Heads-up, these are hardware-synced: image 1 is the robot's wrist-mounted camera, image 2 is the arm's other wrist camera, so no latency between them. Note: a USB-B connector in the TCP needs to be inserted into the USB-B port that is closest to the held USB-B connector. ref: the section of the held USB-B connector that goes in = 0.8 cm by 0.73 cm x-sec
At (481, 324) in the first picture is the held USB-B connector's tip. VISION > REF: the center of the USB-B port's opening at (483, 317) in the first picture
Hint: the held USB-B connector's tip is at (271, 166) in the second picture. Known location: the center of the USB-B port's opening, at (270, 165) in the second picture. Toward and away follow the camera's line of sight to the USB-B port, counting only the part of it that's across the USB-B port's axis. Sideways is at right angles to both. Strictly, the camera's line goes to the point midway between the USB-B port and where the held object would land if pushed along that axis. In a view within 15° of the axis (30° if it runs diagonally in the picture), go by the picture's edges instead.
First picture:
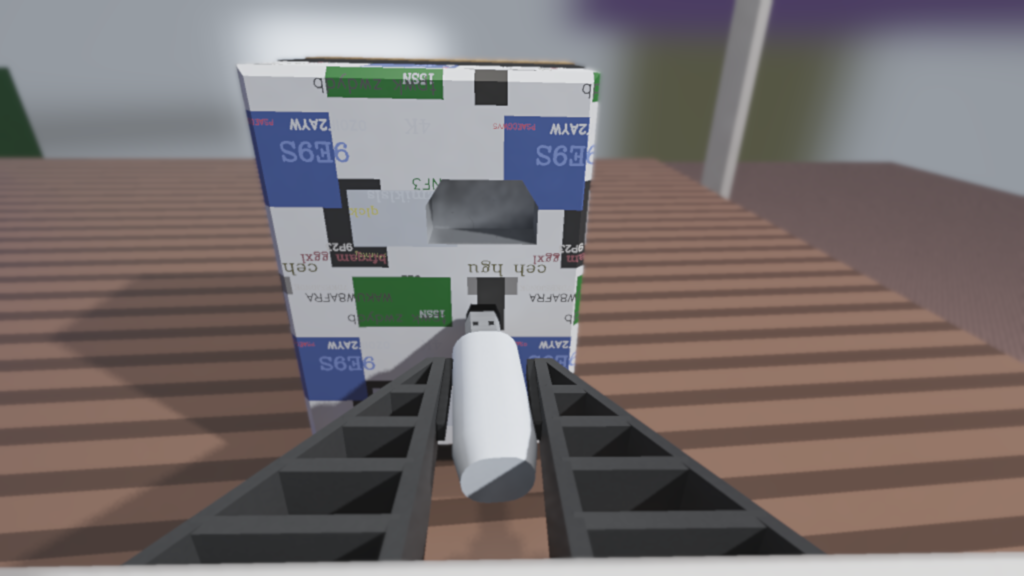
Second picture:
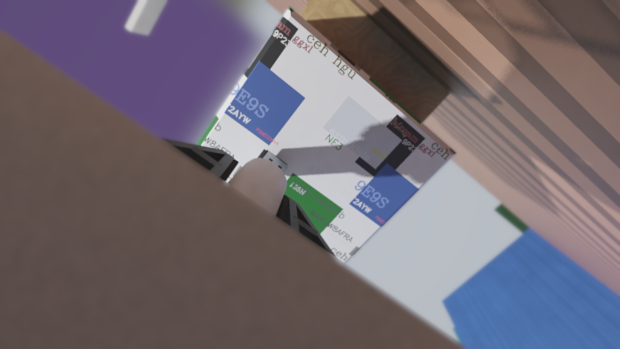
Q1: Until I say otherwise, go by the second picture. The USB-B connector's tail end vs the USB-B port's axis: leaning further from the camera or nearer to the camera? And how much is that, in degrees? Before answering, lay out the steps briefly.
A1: Leading end at (271, 166)
20 mm back along its center line: (257, 189)
If it were straight, that would be at (262, 192)
The difference has a component of 0.8 px nearer to the camera
At about 3.4 px/mm, that's 0.8 / 3.4 = 0.2 mm
Its tail end leans asin(0.2 / 20) = 1° that way, so its leading end points further from the camera
Final answer: 1° nearer

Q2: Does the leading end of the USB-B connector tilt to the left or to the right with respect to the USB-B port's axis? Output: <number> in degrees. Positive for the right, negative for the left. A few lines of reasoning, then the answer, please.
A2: Leading end at (271, 166)
20 mm back along its center line: (257, 189)
If it were straight, that would be at (262, 192)
The difference has a component of 5.8 px to the left
At about 3.81 px/mm, that's 5.8 / 3.81 = 1.5 mm
Its tail end leans asin(1.5 / 20) = 4° that way, so its leading end points to the right
Final answer: 4

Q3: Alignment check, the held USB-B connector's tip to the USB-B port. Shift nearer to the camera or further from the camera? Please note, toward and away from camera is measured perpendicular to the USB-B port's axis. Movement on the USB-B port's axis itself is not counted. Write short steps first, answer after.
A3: The second picture: leading end at (271, 166), USB-B port at (270, 165)
The first picture: leading end at (481, 324), USB-B port at (483, 317)
Let g be the gap along the axis, d the offset away from the second picture's camera, and s the offset to the right in the second picture
s ≈ 0.4 mm
In the second picture it looks 0.1 mm out along the axis: 0.36 g + 0.93 d - 0.01 s = 0.1
In the first picture it looks 1.6 mm out along the axis: 0.5 g - 0.82 d + 0.29 s = 1.6
Solving: g = 1.9 mm, d = -0.6 mm
Final answer: further
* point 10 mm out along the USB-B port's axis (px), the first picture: (482, 340)
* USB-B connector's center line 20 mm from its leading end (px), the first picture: (487, 374)
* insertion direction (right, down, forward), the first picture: [-0.04, -0.43, 0.90]
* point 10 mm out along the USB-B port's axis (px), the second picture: (266, 176)
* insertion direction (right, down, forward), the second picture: [-0.01, -0.35, 0.94]
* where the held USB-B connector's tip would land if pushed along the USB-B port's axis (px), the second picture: (272, 164)
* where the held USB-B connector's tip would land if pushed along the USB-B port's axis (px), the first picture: (482, 320)
